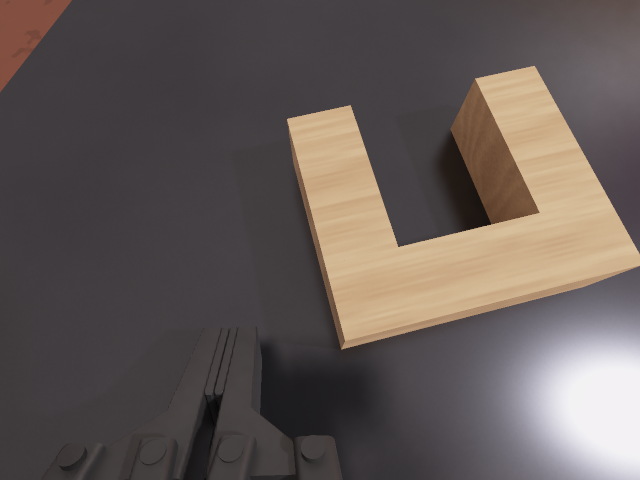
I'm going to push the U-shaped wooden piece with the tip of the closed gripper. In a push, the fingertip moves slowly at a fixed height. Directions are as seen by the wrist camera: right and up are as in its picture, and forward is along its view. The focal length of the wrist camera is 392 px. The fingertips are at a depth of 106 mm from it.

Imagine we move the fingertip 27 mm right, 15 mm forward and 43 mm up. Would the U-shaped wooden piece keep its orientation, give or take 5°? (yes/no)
no
